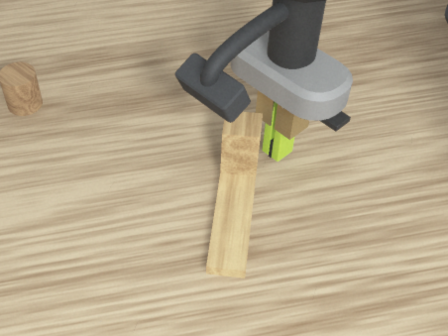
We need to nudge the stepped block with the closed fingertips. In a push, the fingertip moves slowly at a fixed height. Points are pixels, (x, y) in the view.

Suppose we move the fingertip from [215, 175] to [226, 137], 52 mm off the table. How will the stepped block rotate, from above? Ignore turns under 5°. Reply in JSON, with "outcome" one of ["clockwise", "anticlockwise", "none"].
{"outcome": "clockwise"}

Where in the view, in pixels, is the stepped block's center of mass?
[237, 177]
